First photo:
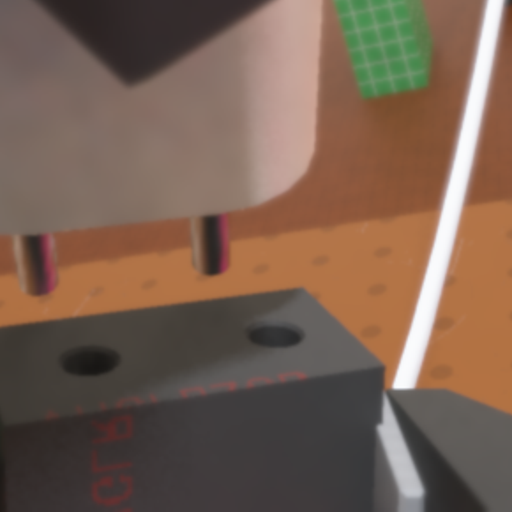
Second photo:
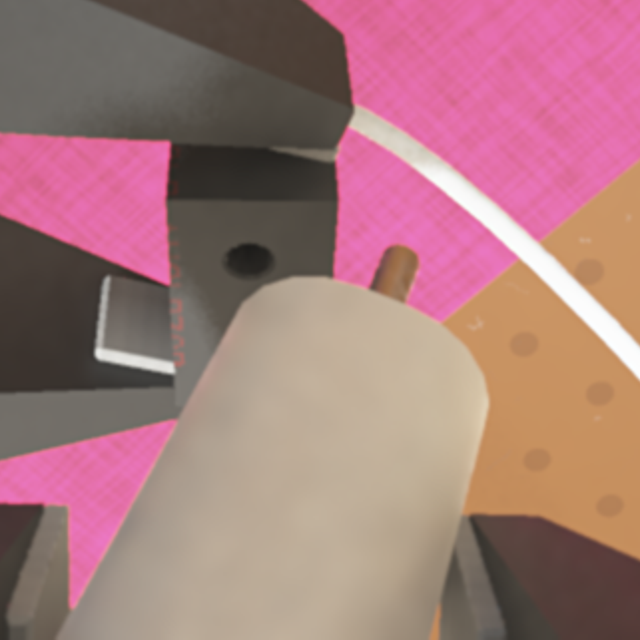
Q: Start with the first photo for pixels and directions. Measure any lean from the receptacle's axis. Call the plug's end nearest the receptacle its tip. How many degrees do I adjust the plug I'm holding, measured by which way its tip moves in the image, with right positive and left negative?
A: -2°
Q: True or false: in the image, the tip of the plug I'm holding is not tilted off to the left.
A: True
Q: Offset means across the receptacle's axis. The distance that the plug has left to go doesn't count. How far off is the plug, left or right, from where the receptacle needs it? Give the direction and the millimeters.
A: 6 mm left
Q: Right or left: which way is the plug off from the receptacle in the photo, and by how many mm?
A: Left, 6 mm
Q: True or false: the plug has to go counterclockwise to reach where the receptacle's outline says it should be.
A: True.
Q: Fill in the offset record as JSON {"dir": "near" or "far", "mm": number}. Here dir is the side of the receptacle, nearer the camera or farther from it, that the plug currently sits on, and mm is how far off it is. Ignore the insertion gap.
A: {"dir": "far", "mm": 14}
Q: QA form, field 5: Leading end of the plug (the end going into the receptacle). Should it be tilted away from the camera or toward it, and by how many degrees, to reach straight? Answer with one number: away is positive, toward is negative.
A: -21°
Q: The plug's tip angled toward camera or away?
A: away
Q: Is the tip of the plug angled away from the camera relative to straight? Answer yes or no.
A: yes
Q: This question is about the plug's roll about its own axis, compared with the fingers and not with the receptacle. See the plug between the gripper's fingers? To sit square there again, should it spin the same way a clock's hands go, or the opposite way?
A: It should spin the opposite way to a clock's hands, by 12°.
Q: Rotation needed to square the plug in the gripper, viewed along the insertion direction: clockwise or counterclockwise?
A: Counterclockwise
